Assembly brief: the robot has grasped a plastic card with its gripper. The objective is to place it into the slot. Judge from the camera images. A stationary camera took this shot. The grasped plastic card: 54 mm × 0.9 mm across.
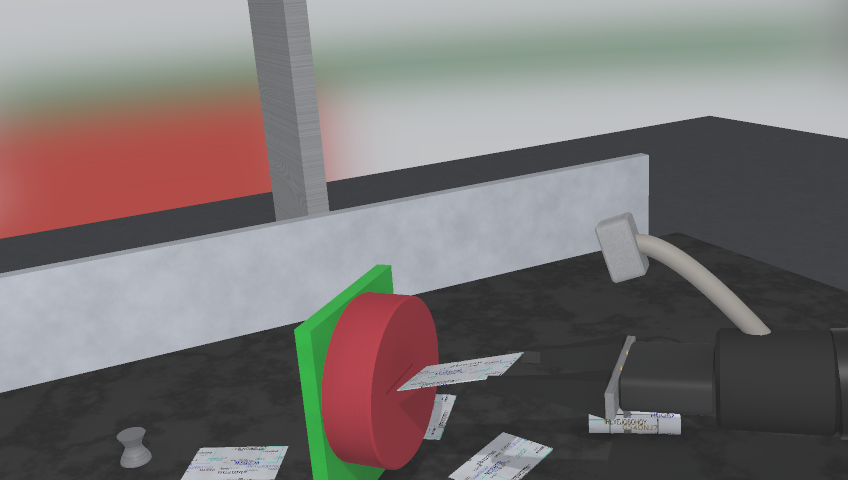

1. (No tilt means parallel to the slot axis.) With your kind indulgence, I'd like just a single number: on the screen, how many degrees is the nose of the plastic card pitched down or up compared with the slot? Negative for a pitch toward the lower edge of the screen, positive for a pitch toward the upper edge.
-13°

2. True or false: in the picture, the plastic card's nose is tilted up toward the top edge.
False

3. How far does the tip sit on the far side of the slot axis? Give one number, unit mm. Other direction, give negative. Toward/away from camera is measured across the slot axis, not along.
1.3

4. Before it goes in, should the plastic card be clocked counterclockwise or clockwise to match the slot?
counterclockwise

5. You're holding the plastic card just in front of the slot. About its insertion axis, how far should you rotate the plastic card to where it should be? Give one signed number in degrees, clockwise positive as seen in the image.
-6°

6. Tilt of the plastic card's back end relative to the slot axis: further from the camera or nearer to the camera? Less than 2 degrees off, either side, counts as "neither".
Nearer

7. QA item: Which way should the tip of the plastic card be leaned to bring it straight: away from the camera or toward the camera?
The tip should be leaned 8° toward the camera.
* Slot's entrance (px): [400, 378]
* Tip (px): [412, 378]
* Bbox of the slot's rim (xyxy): [386, 361, 414, 395]
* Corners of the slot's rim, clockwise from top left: [413, 361], [414, 364], [386, 395], [386, 392]
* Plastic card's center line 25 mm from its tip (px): [440, 374]
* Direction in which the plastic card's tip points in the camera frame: [-0.87, 0.20, 0.46]
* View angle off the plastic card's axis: 60 degrees
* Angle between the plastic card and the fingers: 13 degrees
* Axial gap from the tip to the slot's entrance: 9.3 mm
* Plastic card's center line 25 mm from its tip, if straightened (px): [441, 381]
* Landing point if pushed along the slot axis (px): [401, 376]
